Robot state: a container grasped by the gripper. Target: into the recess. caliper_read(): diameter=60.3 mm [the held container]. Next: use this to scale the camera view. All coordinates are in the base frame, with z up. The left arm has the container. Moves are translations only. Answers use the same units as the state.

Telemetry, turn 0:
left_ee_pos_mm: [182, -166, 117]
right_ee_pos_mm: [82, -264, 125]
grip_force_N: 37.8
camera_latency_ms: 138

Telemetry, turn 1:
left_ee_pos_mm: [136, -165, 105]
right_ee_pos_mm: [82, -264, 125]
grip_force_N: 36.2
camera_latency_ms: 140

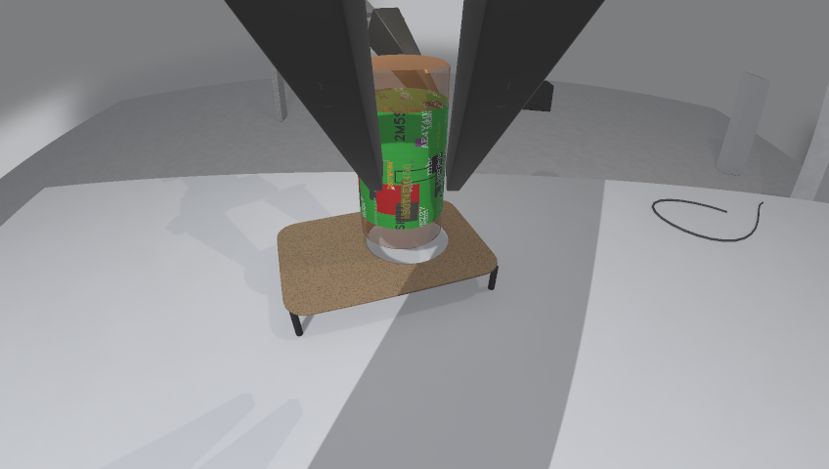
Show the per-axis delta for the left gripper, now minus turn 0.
[-46, 1, -12]
